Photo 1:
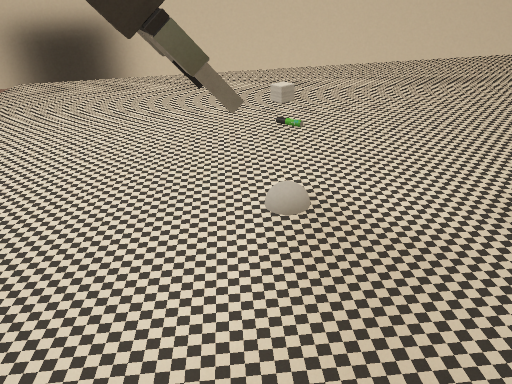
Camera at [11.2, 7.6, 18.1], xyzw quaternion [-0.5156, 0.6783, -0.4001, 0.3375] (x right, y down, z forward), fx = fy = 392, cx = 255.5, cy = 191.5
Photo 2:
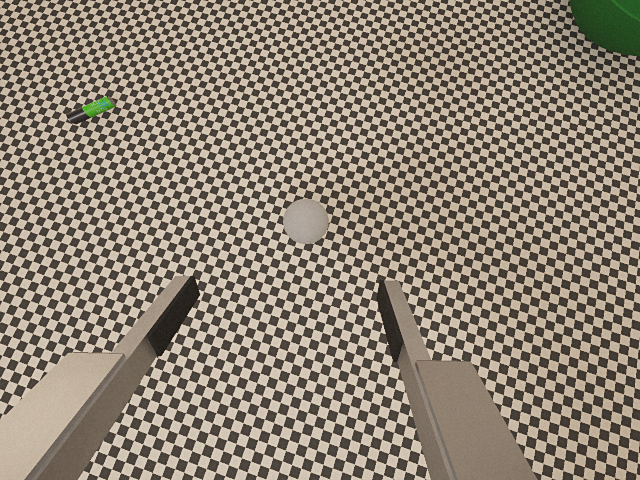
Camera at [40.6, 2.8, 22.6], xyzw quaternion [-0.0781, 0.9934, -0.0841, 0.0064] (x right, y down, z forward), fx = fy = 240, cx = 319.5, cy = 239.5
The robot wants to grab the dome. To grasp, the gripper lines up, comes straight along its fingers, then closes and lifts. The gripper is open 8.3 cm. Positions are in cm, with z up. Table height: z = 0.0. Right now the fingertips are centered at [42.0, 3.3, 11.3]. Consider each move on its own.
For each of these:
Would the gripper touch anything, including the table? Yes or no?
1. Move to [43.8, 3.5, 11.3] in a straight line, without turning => No
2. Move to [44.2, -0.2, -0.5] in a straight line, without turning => Yes
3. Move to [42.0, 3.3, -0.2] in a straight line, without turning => Yes
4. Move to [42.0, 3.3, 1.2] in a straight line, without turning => No
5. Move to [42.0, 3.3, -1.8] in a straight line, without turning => Yes
